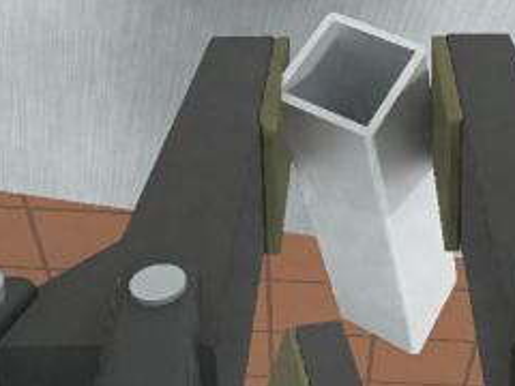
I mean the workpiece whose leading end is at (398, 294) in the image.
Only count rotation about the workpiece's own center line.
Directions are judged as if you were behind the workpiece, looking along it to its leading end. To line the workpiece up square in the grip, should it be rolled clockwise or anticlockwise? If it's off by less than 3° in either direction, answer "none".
anticlockwise
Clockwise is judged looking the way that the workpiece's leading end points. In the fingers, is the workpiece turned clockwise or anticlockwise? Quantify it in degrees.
clockwise, 31°
